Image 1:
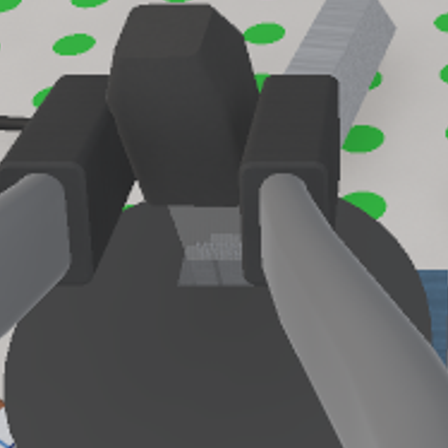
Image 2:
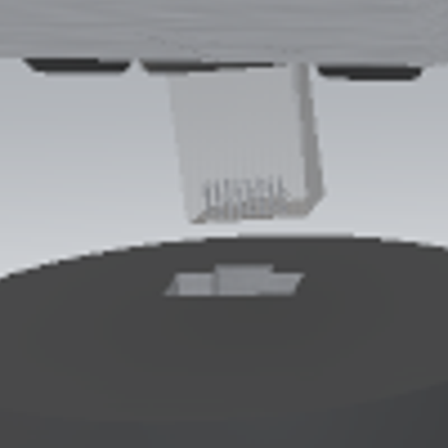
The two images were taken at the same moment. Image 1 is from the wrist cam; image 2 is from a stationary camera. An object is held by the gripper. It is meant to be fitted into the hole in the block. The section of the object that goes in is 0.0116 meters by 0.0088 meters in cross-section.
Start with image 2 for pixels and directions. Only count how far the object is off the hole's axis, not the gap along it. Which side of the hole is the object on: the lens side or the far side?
the lens side
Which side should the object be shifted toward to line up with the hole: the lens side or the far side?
the far side
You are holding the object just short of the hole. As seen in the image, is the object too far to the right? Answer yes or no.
Yes
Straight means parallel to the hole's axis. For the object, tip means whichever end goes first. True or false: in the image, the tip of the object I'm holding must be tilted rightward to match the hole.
False
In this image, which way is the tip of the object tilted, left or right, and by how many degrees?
Right, 4 degrees
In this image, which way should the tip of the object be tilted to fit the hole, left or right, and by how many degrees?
Left, 4 degrees
